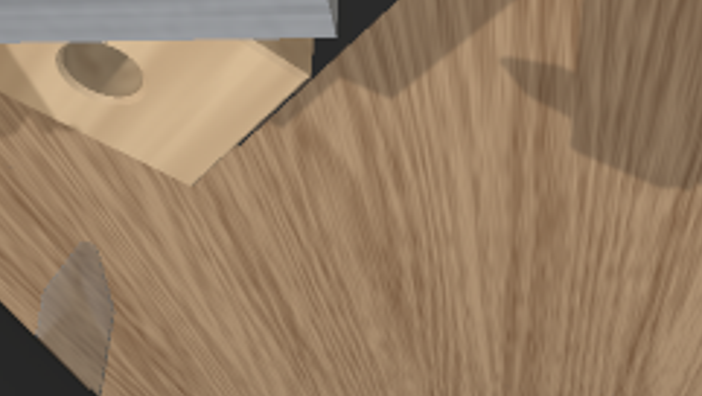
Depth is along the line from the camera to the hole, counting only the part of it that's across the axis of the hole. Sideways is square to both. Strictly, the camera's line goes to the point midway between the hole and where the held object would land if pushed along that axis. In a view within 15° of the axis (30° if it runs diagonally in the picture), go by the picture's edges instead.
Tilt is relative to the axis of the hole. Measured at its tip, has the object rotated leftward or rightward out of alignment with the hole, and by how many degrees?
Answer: Rightward, 3°
